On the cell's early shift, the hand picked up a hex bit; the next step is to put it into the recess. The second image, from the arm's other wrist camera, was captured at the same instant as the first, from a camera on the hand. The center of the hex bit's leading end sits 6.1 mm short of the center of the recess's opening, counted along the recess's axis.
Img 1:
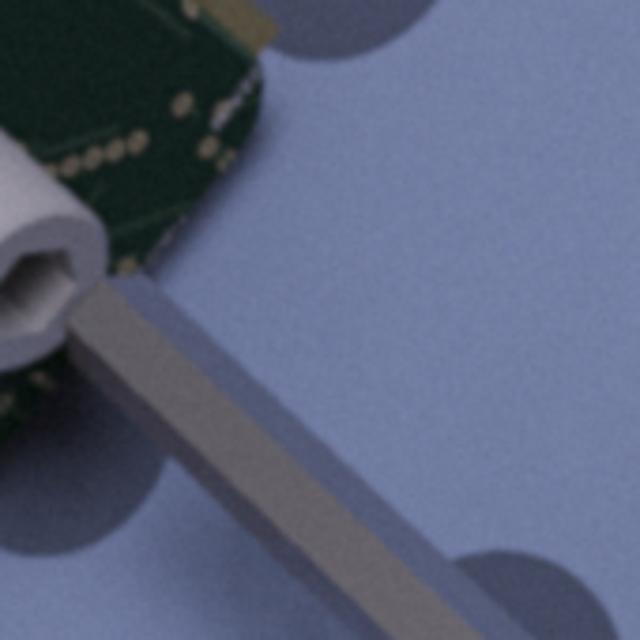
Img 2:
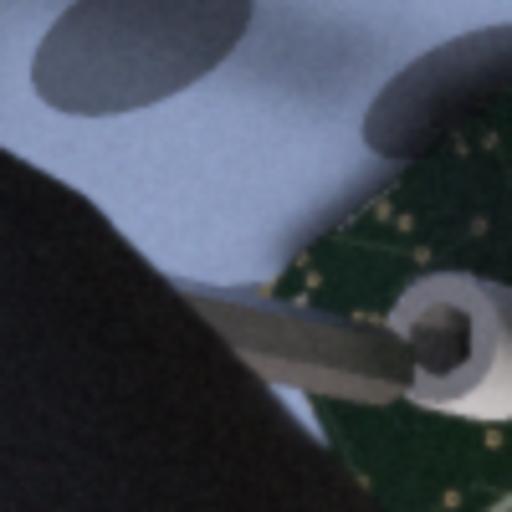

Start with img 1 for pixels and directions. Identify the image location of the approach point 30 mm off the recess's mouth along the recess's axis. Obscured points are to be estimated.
(383, 627)

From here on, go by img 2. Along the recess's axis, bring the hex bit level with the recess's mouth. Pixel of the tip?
(431, 377)

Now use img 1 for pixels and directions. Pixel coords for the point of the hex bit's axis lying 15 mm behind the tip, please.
(278, 480)

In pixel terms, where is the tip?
(103, 313)

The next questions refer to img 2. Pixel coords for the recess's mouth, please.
(440, 338)

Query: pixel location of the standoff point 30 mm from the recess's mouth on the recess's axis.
(209, 278)

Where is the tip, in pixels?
(388, 367)

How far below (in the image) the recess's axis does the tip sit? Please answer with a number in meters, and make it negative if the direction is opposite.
0.0031

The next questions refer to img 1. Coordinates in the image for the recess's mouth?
(31, 293)

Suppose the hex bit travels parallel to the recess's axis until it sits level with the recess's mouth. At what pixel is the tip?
(34, 248)
